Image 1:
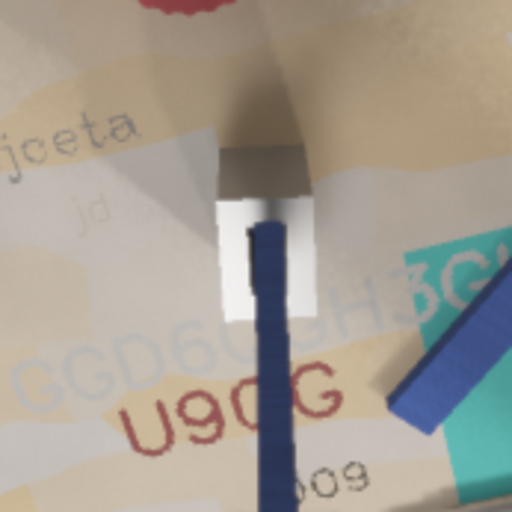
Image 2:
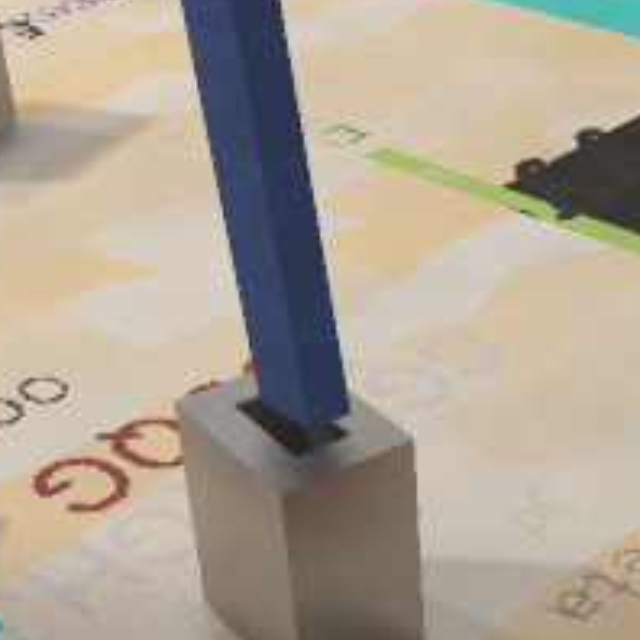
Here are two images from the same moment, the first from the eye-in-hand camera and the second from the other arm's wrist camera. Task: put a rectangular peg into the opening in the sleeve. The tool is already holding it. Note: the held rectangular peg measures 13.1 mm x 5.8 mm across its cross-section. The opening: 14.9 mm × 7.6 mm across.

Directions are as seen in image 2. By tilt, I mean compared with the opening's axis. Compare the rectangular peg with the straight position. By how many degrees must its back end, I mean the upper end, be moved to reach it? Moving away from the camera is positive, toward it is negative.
-9°
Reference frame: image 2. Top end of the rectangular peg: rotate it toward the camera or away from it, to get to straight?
Toward
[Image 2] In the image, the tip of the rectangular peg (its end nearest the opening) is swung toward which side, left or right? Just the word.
right
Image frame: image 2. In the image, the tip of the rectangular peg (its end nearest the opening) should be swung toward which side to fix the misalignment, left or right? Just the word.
left
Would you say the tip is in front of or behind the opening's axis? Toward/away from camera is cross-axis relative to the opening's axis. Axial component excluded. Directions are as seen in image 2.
In front
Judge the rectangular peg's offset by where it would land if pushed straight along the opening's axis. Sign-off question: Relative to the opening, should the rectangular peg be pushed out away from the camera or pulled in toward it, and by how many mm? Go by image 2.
Out away from the camera, 3.8 mm
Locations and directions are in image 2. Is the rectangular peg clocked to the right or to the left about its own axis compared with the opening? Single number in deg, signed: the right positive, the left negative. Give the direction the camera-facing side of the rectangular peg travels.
-2
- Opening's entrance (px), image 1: (267, 260)
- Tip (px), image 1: (268, 249)
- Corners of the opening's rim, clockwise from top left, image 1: (247, 227), (285, 225), (287, 292), (251, 294)
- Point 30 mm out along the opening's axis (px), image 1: (271, 328)
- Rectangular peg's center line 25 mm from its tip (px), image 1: (271, 326)
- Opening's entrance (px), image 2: (291, 419)
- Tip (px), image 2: (304, 407)
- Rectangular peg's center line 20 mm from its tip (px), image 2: (275, 250)
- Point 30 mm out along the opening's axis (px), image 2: (268, 197)
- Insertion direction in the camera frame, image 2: [0.03, 0.81, 0.59]
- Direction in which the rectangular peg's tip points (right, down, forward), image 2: [0.13, 0.88, 0.46]
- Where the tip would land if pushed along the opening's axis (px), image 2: (307, 434)
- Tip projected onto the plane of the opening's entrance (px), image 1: (268, 241)
